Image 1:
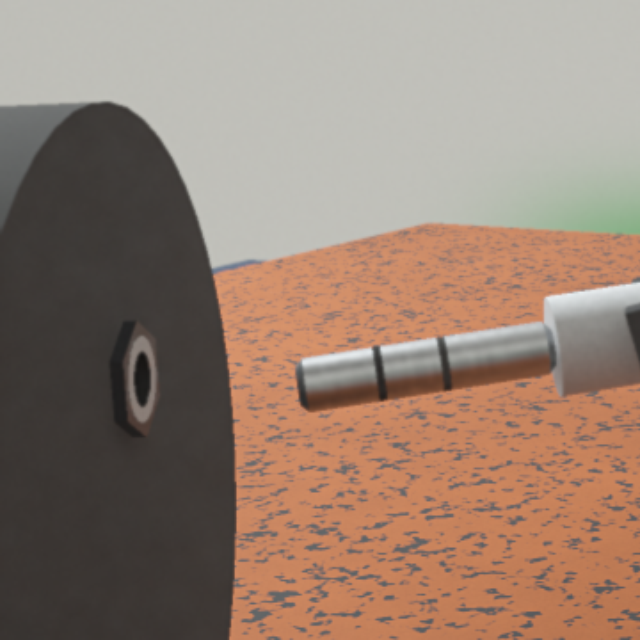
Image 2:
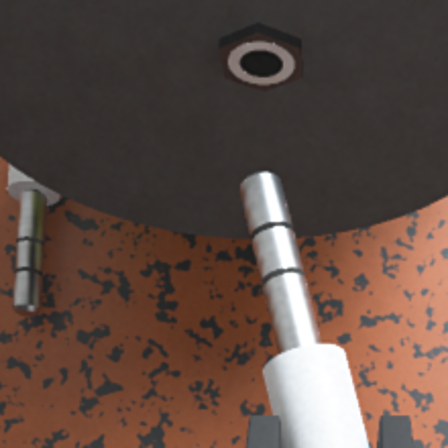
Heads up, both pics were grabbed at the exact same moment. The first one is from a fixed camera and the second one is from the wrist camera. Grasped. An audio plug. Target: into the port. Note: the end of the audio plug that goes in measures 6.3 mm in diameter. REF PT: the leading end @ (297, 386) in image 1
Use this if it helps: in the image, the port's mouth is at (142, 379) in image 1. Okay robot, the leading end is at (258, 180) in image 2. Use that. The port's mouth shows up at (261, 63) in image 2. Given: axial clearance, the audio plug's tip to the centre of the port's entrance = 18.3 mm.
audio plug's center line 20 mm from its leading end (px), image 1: (469, 360)
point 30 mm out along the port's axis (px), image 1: (397, 371)
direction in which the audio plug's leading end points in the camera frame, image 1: [-0.98, 0.14, -0.14]
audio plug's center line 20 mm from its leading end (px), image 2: (288, 300)
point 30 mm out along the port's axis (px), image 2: (258, 250)
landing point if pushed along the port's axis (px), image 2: (260, 69)
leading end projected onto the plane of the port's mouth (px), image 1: (142, 391)

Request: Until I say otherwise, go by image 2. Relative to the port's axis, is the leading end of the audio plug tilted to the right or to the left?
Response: left

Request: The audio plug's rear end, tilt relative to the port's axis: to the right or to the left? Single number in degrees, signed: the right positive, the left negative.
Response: 13

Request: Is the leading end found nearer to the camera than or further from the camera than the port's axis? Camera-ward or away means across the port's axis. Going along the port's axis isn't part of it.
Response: further

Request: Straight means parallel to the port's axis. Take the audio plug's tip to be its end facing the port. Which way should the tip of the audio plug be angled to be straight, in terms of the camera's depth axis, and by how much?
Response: Toward the camera, 6°

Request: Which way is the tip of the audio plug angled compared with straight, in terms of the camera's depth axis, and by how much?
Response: Away from the camera, 6°
